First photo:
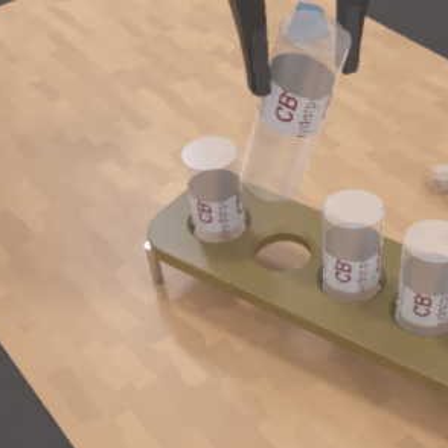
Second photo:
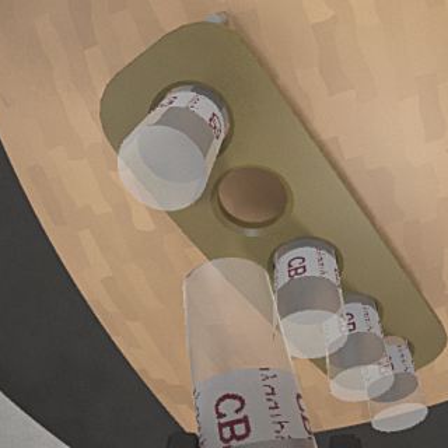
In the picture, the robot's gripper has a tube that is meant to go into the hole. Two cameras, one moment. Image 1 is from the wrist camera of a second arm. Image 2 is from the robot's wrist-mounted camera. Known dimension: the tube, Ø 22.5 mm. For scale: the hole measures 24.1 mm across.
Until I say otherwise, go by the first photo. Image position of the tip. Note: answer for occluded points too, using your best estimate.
[270, 181]

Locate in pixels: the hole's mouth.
[282, 248]

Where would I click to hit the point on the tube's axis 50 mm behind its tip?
[305, 67]

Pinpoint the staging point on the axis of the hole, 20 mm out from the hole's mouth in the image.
[280, 210]

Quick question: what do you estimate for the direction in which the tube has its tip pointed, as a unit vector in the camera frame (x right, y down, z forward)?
[-0.23, 0.53, 0.81]

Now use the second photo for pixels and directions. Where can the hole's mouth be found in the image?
[251, 202]

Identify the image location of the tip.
[225, 283]

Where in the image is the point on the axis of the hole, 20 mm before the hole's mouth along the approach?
[247, 235]

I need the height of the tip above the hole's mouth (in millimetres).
38 mm

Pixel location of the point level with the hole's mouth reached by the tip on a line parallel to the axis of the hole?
[238, 211]

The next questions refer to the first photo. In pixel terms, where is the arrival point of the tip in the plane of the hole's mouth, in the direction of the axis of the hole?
[275, 257]

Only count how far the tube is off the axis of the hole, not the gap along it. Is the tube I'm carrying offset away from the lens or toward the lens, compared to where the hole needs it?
It's offset toward the lens.

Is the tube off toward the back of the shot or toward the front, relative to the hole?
Toward the front

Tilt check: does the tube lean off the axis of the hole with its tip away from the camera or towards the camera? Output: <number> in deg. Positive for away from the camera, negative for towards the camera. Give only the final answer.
7

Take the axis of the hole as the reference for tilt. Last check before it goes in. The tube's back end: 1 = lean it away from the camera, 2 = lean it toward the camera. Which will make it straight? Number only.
1

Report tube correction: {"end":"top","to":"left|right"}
{"end":"top","to":"left"}

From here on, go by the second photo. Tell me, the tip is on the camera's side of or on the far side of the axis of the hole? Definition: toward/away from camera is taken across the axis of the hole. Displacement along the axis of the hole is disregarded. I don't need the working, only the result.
far side

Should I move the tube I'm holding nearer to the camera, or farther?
I should move it nearer.
